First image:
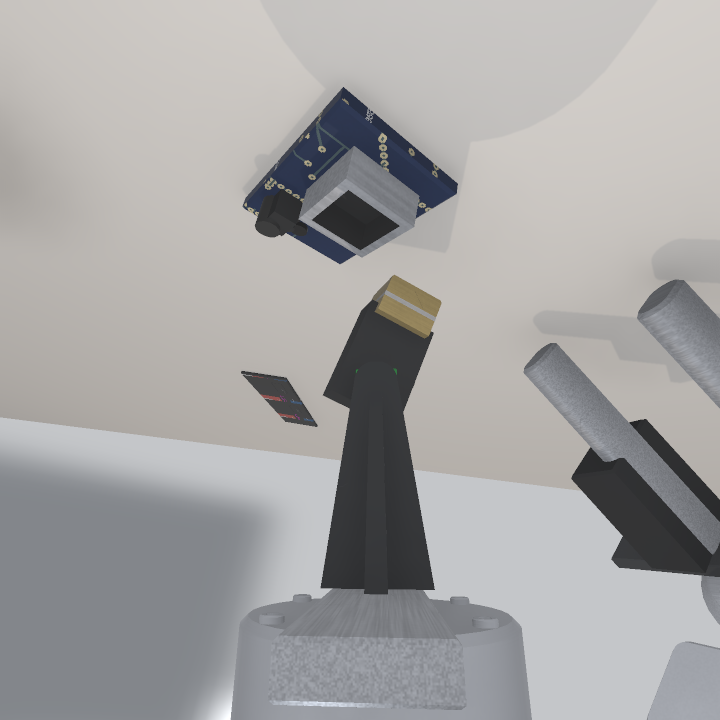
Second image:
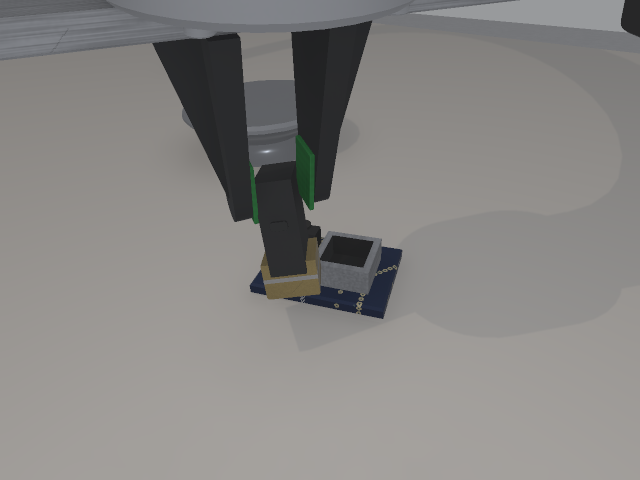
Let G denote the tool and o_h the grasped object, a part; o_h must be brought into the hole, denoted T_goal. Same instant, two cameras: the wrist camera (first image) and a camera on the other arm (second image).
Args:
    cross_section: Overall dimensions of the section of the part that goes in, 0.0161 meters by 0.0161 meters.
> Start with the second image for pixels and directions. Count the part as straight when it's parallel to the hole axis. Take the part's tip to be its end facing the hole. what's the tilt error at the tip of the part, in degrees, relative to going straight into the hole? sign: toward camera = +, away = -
+11°

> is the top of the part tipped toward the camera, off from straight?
no

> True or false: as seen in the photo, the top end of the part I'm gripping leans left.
True

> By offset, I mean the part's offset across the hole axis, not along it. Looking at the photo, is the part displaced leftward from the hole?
Yes

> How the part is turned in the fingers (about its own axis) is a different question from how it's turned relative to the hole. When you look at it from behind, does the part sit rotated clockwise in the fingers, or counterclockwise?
clockwise

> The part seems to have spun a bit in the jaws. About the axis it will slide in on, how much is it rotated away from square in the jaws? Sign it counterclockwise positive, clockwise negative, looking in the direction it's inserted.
-23°

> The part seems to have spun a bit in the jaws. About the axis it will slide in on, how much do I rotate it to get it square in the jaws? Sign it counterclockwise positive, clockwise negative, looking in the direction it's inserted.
23°

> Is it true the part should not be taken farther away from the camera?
No

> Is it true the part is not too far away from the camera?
Yes

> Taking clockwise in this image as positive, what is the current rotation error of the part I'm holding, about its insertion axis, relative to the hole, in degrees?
-19°
